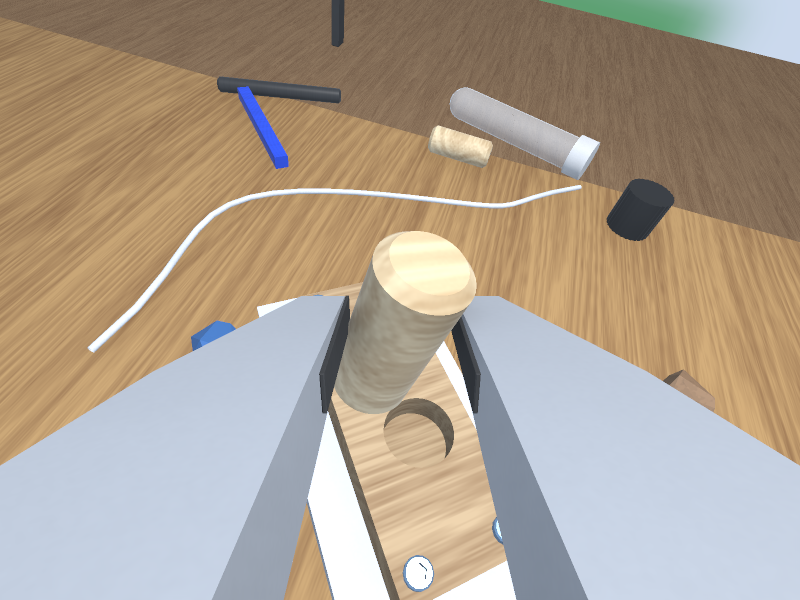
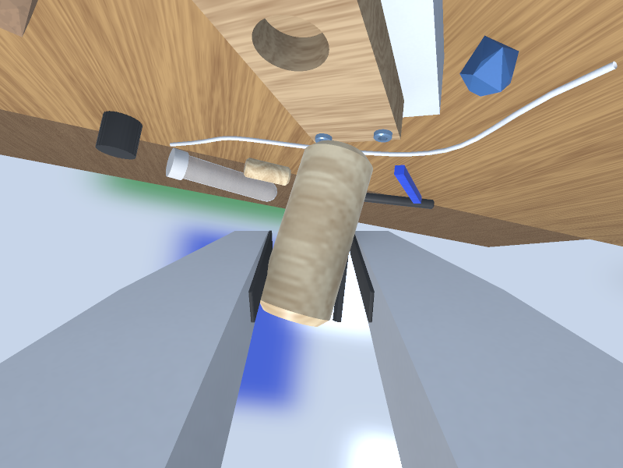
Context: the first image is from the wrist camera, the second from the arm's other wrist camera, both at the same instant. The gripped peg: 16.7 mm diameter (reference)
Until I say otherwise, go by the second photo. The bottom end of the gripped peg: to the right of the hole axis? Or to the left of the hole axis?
right

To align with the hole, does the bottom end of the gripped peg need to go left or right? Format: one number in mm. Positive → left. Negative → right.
15.4

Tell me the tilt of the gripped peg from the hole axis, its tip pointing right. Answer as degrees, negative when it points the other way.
10

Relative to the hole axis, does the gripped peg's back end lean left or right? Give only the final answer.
left
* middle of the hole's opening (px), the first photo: x=419, y=431
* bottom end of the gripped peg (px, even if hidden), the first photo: x=368, y=381
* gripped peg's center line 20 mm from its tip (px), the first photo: x=394, y=331
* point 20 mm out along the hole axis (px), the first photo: x=433, y=398
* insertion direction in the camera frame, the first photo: [-0.13, 0.62, 0.77]
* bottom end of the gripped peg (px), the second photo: x=340, y=153
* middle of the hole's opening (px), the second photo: x=290, y=46
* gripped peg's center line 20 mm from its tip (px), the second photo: x=316, y=234
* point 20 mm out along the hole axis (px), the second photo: x=279, y=121
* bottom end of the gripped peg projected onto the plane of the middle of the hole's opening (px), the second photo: x=352, y=53
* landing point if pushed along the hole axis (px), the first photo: x=361, y=427

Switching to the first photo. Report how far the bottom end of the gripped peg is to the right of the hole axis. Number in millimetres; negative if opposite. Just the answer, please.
-15.0

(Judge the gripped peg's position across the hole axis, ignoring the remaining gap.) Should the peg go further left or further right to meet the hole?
right
